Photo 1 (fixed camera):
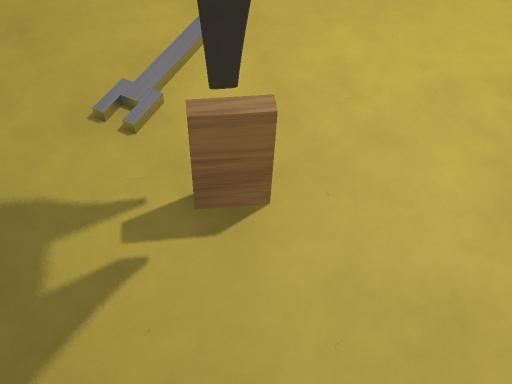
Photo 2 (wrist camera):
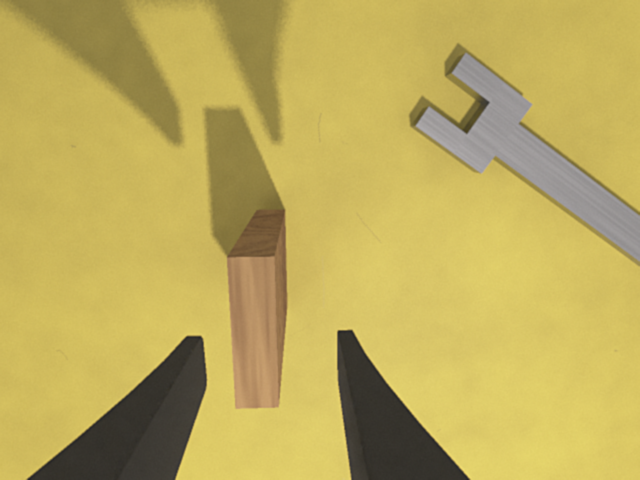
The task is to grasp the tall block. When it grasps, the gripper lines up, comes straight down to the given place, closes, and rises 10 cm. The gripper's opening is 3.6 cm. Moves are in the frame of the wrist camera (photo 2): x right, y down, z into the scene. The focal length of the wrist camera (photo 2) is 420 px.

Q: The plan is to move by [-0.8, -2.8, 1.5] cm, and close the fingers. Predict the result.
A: The fingers miss it, and close on air.

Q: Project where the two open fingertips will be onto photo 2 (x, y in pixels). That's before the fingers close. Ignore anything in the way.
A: [193, 256] and [310, 252]

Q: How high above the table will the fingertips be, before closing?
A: 9.7 cm

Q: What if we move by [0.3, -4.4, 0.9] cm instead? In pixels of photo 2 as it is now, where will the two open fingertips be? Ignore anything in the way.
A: [223, 202] and [345, 199]

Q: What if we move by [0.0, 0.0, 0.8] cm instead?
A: [212, 352] and [336, 347]

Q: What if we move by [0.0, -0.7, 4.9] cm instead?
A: [239, 305] and [332, 302]

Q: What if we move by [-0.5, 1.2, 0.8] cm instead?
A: [197, 391] and [320, 386]

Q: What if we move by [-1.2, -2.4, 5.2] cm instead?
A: [210, 262] and [301, 260]

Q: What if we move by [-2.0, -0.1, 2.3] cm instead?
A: [162, 337] and [272, 333]

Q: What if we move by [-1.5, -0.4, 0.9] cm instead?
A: [161, 336] and [284, 332]
